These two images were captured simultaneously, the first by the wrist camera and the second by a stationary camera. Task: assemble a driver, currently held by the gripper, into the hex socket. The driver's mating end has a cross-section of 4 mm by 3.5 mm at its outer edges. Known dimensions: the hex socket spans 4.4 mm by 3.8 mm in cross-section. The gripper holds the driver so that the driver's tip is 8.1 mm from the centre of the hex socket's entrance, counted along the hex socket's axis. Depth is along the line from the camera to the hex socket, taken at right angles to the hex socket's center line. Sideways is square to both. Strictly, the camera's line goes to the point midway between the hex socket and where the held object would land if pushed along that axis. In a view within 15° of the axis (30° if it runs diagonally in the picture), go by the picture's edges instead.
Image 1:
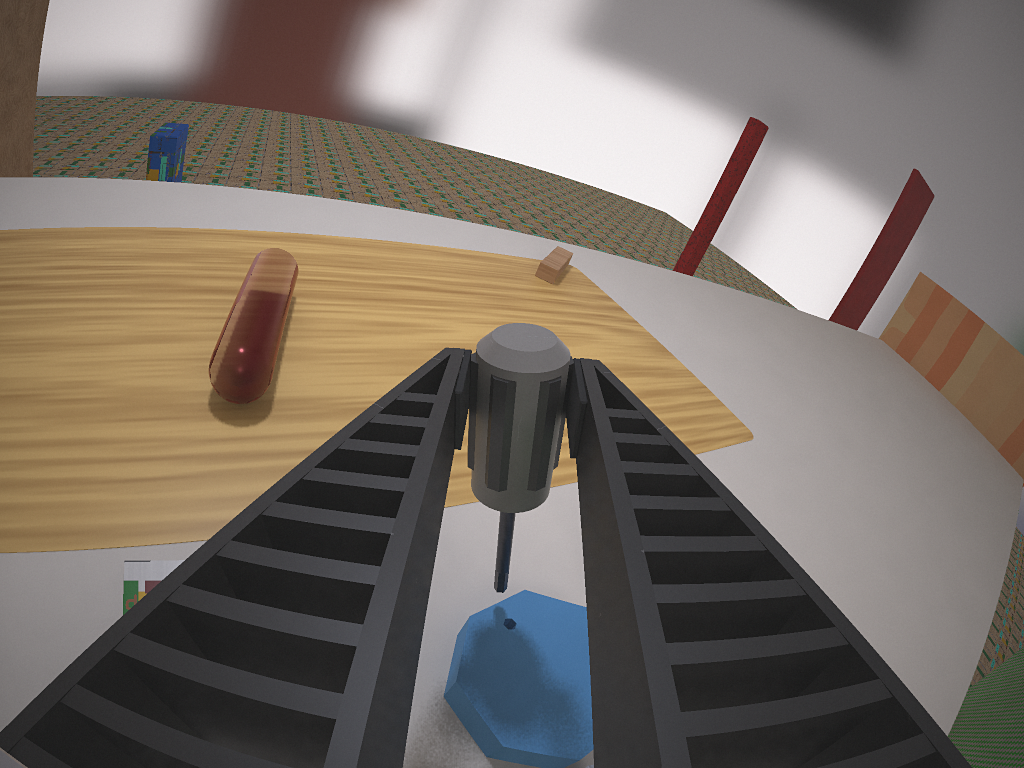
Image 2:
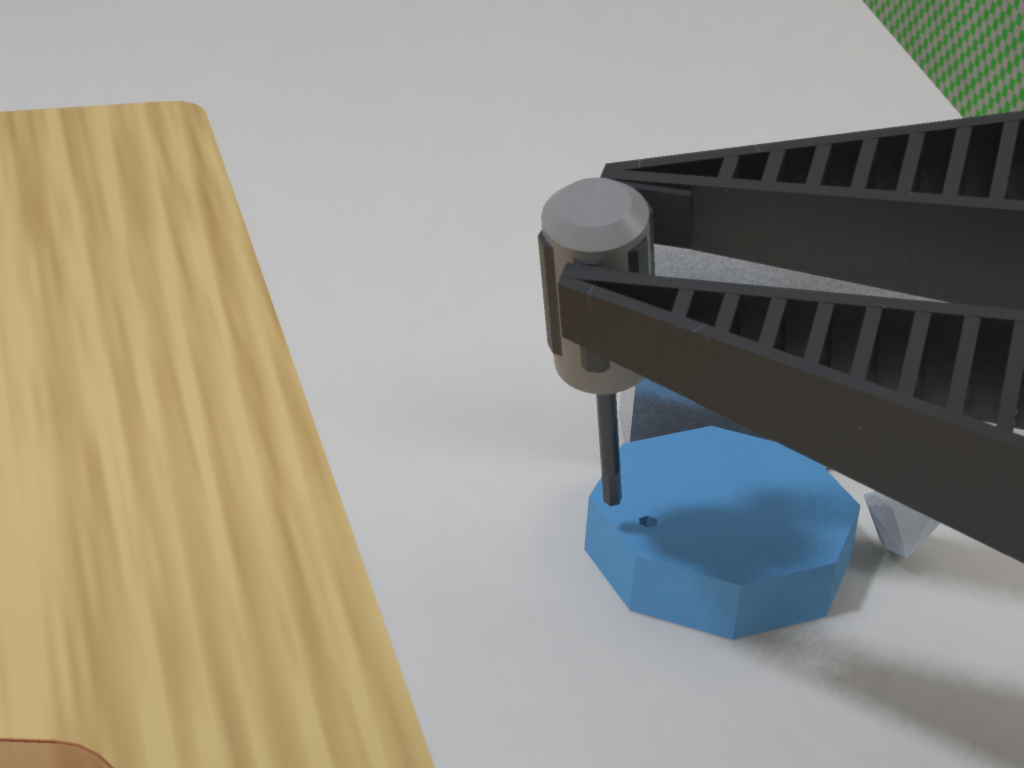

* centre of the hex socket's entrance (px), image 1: (510, 624)
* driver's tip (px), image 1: (500, 588)
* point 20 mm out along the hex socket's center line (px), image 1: (535, 592)
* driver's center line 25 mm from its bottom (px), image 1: (505, 533)
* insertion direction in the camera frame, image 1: [-0.35, 0.78, 0.53]
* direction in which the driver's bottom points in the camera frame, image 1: [-0.07, 0.86, 0.51]
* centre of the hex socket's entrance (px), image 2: (648, 521)
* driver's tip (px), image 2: (612, 500)
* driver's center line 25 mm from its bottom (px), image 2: (607, 419)
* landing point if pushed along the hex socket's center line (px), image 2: (609, 531)
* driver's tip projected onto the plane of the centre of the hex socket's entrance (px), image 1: (491, 601)
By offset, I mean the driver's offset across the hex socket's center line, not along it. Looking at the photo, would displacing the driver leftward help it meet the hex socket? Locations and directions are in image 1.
No
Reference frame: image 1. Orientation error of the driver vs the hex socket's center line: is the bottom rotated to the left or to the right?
right
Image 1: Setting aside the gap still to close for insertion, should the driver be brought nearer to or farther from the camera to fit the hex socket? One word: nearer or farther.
nearer
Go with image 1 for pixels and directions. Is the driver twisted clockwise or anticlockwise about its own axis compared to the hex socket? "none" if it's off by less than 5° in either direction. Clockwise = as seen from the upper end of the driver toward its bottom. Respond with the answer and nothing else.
clockwise
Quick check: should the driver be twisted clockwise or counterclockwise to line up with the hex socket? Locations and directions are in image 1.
counterclockwise
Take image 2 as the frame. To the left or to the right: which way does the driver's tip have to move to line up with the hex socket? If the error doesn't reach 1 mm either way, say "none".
right
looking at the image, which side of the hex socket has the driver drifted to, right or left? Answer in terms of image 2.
left
